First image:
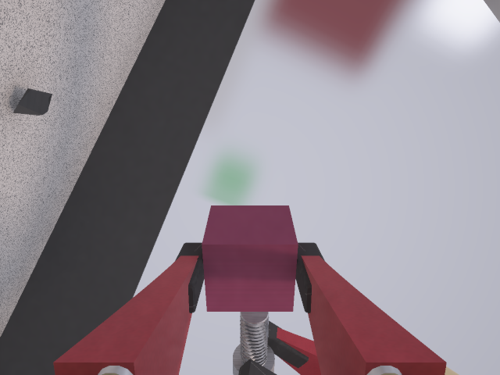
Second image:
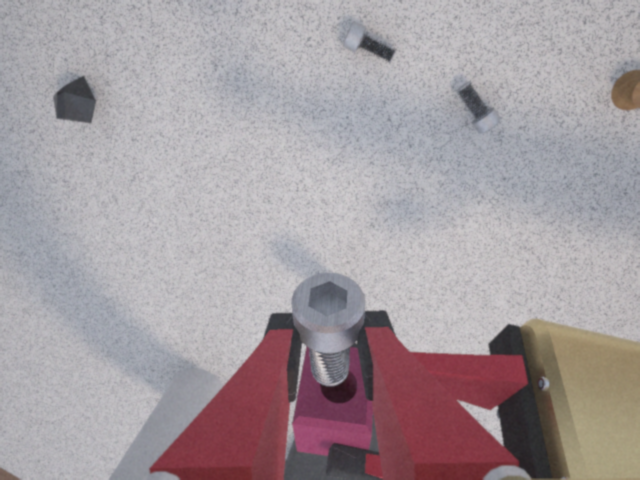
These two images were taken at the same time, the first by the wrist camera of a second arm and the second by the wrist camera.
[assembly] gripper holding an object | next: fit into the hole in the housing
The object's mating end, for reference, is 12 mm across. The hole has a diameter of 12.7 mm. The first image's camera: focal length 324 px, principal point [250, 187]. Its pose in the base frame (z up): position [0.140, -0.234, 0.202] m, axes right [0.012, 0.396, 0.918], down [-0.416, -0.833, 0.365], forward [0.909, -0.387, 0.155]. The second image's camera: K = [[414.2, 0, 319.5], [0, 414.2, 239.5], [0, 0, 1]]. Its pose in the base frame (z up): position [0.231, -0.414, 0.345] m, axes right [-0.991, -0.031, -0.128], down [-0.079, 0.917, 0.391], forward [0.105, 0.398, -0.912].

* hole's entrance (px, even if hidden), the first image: [252, 291]
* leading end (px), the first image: [254, 312]
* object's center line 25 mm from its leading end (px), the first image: [253, 354]
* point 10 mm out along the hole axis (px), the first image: [252, 311]
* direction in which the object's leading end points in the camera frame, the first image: [0.01, -0.91, -0.42]
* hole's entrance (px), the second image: [338, 384]
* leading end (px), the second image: [330, 368]
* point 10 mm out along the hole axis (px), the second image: [339, 371]
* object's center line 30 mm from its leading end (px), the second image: [328, 314]
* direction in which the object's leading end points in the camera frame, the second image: [0.03, 0.69, 0.72]
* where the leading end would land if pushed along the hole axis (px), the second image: [330, 386]
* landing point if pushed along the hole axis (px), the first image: [254, 286]
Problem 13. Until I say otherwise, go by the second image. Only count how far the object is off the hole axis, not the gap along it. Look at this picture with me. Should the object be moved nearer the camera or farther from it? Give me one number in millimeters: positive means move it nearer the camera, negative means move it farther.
-0.7 mm
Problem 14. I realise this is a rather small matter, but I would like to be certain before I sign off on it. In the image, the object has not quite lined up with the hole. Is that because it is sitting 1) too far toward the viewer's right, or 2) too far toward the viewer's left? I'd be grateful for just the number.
2
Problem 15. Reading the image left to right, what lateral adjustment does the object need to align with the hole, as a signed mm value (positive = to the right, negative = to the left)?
+2.9 mm
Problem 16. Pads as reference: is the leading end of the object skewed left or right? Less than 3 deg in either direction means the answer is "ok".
ok
